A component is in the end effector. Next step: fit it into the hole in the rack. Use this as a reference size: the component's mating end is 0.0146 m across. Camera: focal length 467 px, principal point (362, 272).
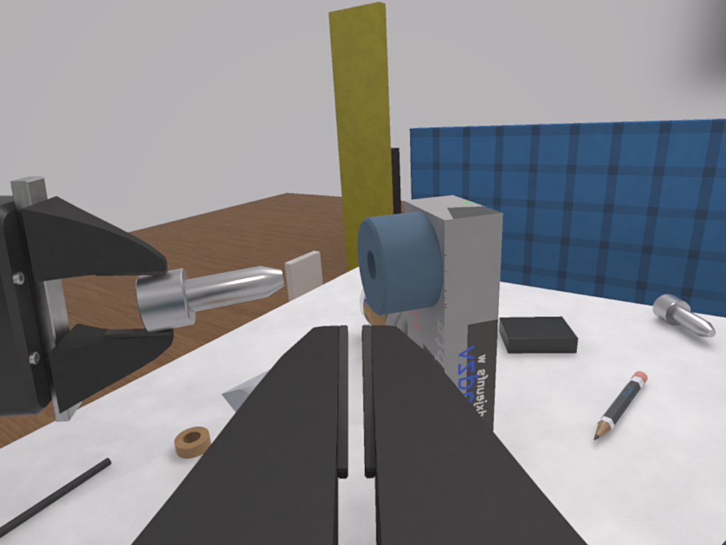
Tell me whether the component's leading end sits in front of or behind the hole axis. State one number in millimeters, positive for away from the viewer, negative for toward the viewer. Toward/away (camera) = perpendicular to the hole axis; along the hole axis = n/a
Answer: 0
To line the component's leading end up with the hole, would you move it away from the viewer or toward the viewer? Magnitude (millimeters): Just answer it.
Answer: 0 mm
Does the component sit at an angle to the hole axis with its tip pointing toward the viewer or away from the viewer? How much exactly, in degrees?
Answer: toward, 1.0°
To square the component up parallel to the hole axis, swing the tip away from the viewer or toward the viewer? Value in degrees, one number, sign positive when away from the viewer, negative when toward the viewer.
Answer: 1.0
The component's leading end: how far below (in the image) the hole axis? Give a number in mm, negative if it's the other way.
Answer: 0
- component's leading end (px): (282, 277)
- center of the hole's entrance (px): (371, 265)
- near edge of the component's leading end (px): (282, 277)
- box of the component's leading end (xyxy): [281, 269, 284, 285]
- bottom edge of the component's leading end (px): (284, 285)
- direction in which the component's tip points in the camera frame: [0.96, -0.19, 0.21]
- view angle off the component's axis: 87.4°
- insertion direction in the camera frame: [0.96, -0.14, 0.23]
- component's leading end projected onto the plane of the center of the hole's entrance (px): (371, 265)
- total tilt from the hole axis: 3.1°
